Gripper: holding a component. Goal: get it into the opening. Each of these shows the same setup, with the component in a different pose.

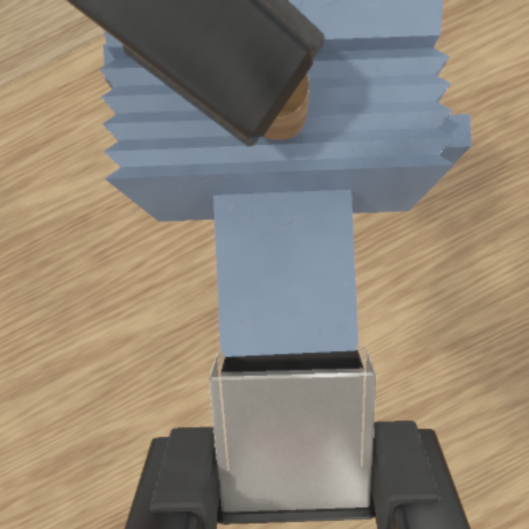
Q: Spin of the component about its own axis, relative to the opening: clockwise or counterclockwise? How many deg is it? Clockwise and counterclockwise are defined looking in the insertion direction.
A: 0.0°
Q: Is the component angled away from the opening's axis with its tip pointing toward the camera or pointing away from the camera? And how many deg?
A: 21.9° toward
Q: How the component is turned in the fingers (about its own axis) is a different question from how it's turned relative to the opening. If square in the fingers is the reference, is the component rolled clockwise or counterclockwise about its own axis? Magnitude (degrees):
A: 0.7° counterclockwise
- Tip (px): (290, 352)
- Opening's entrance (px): (292, 360)
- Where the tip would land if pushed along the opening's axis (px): (290, 360)

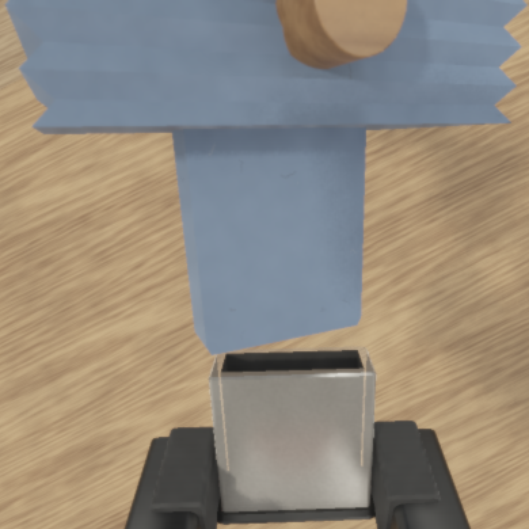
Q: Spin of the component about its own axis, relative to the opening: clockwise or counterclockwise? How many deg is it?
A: 23.8° counterclockwise
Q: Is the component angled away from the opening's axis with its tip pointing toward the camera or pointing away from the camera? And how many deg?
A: 0.1° away
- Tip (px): (280, 331)
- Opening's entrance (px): (292, 360)
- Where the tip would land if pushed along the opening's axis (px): (282, 393)

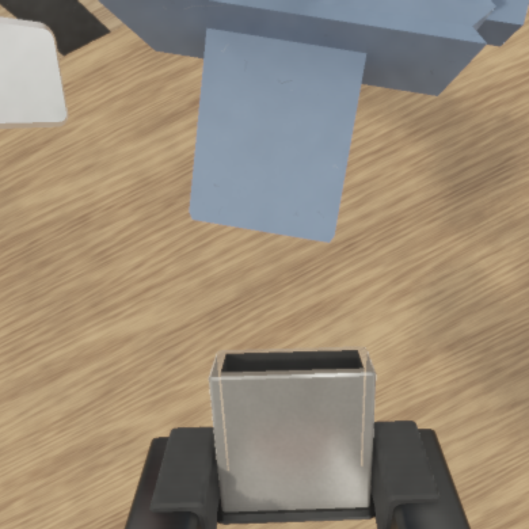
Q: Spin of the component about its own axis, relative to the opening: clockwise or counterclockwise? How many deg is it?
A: 6.0° clockwise
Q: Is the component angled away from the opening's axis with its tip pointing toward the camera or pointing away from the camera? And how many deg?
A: 6.1° toward
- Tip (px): (263, 230)
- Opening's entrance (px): (292, 360)
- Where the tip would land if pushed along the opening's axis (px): (269, 353)

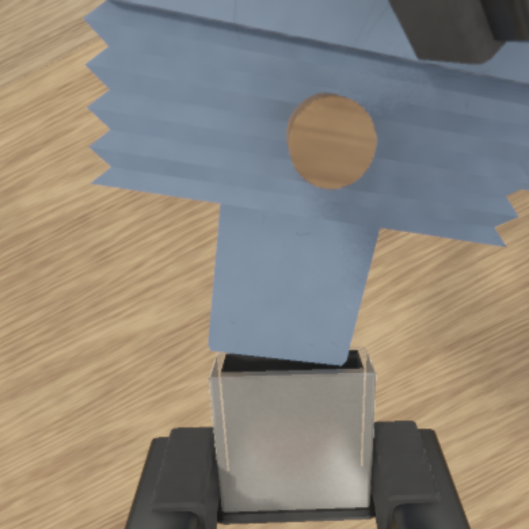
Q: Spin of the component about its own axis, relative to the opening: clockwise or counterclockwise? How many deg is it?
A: 2.3° counterclockwise
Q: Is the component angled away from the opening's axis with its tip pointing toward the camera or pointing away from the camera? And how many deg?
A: 7.0° away
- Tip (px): (277, 348)
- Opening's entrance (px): (292, 360)
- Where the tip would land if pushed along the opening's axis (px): (277, 361)
